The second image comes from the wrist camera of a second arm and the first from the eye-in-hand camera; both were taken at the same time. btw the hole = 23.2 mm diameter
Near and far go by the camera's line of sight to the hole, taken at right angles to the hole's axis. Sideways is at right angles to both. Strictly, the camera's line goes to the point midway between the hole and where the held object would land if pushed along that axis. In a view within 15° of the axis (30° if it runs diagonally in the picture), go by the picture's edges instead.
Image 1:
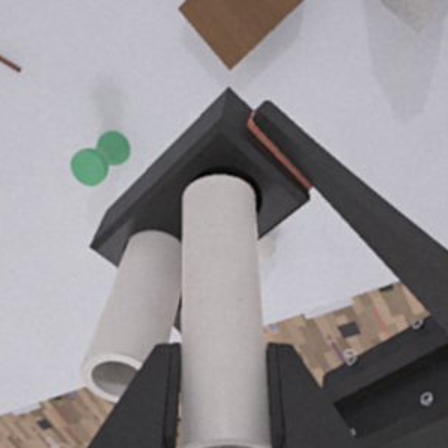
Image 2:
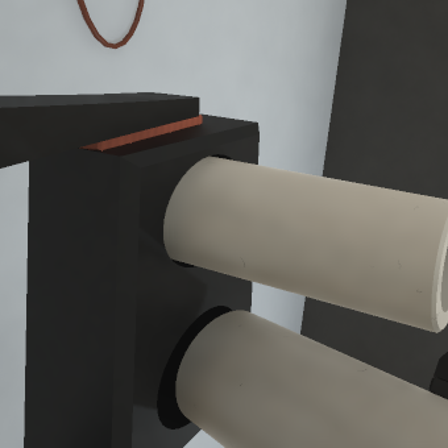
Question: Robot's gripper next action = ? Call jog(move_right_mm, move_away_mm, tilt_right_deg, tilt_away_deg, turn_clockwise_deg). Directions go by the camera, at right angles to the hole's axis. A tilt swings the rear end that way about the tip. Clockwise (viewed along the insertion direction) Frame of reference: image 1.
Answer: jog(1.9, 2.0, -10, -18, 0)
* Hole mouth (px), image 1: [225, 199]
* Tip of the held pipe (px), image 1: [218, 199]
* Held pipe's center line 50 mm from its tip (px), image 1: [223, 352]
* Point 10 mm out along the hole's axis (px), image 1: [221, 217]
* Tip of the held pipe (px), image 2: [224, 364]
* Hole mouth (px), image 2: [201, 364]
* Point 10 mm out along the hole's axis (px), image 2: [239, 377]
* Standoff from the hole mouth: 4 mm
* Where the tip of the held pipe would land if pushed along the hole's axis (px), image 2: [210, 359]
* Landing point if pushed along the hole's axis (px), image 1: [220, 192]
